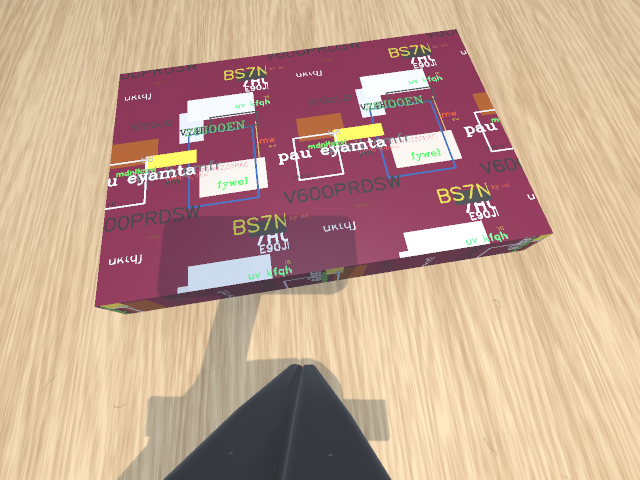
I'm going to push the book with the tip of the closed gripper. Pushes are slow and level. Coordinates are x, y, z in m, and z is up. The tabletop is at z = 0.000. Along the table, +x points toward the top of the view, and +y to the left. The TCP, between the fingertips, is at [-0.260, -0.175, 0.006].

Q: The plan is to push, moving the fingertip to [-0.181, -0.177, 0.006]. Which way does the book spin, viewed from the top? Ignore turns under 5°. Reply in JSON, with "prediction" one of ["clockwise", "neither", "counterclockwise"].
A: {"prediction": "neither"}

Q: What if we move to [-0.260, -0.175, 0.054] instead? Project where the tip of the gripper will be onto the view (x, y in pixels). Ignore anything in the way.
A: [288, 373]
